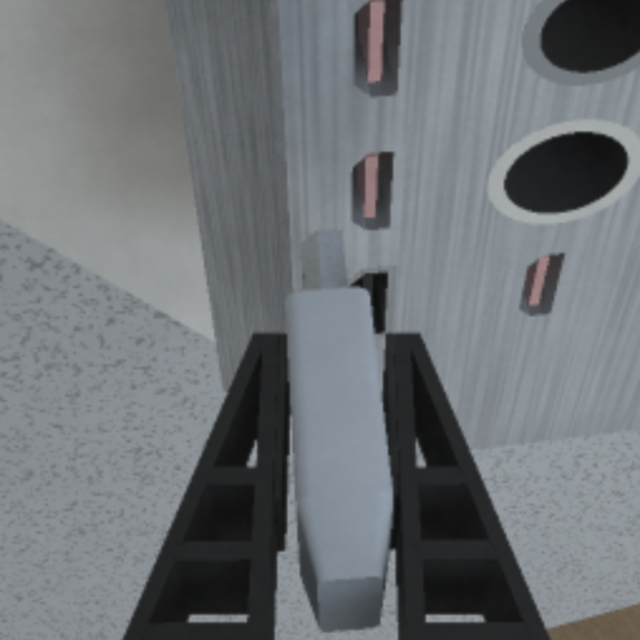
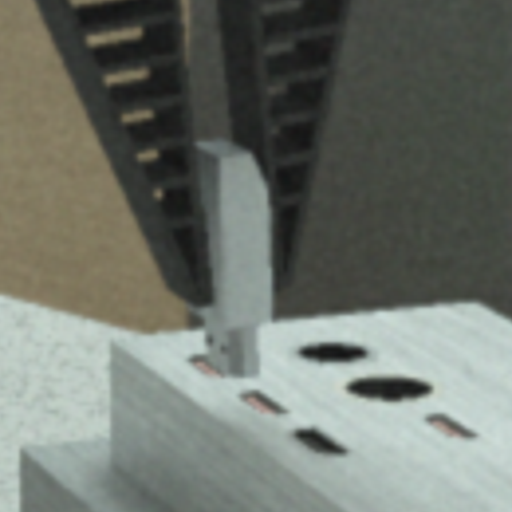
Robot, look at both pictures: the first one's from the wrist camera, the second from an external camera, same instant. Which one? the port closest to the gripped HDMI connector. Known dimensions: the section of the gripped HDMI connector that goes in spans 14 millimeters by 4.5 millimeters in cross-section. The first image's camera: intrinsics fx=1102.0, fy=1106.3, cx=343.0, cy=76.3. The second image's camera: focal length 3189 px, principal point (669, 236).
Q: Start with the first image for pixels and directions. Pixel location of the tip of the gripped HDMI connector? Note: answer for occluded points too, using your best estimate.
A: (321, 266)
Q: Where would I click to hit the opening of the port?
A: (371, 193)
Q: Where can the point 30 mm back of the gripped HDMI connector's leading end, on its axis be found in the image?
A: (343, 529)
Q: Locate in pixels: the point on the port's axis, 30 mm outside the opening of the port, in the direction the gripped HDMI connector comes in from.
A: (416, 433)
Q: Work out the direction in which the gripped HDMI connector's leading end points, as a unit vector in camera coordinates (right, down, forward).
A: [-0.08, -0.70, 0.71]
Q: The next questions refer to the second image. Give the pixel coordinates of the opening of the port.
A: (261, 402)
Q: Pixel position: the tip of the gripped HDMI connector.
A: (230, 367)
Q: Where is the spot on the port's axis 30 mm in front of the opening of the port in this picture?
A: (264, 227)
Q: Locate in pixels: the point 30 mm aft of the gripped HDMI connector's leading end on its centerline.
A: (224, 189)
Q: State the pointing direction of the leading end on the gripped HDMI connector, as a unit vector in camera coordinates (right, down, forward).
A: [0.00, 0.97, 0.25]
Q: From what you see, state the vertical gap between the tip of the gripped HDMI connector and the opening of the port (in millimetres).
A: 8 mm
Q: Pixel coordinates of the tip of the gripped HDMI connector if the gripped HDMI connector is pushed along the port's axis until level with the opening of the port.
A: (229, 411)
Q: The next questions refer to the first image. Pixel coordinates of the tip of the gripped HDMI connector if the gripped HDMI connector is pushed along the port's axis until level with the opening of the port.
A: (314, 213)
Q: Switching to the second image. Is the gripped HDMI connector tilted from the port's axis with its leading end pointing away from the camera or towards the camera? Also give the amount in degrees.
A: 0°
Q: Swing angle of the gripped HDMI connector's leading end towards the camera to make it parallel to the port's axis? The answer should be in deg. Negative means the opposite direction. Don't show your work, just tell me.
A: 0
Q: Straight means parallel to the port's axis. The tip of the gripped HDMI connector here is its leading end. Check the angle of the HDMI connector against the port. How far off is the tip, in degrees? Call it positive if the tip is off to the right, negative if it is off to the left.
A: +3°
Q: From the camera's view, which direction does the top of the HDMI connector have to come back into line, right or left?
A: Right
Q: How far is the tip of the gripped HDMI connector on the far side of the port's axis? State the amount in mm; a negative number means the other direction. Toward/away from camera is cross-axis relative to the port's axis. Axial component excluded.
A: -5
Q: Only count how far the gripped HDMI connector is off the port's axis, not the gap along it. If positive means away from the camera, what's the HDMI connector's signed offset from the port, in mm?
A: -5 mm
